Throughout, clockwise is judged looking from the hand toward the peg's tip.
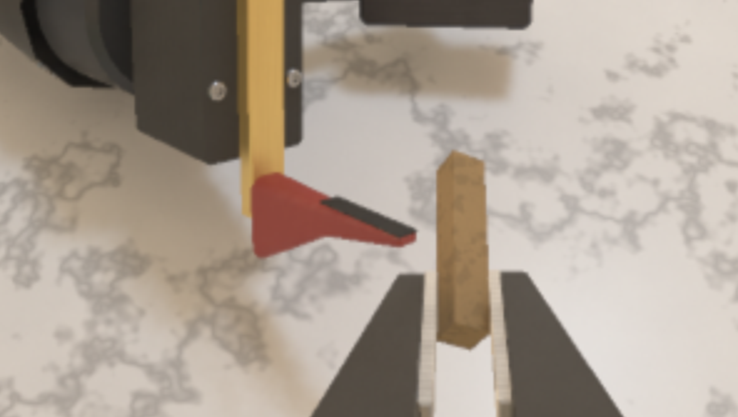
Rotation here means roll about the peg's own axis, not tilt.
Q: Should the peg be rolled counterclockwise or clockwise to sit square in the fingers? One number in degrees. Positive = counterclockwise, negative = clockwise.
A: 30
